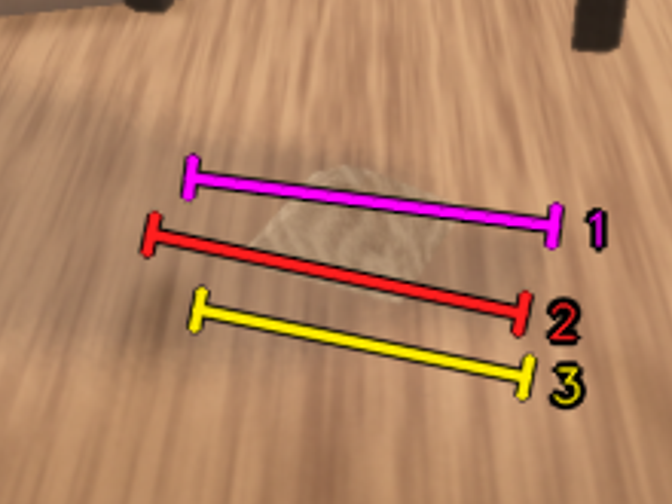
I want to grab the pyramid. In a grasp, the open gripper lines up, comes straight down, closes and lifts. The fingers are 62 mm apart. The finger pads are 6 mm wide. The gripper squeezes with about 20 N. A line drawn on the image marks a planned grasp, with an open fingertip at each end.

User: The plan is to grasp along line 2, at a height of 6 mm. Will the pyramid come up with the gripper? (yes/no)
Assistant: no
